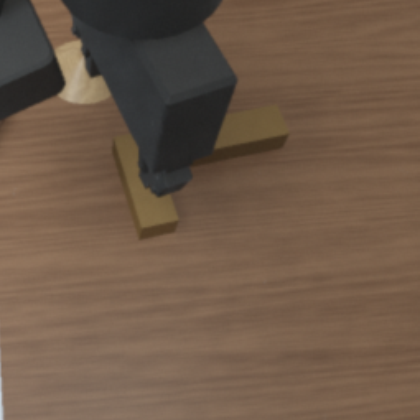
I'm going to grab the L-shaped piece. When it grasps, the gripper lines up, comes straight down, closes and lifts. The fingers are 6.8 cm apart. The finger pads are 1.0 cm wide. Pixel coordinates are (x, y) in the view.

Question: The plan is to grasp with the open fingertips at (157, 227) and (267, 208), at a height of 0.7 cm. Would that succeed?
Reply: No.
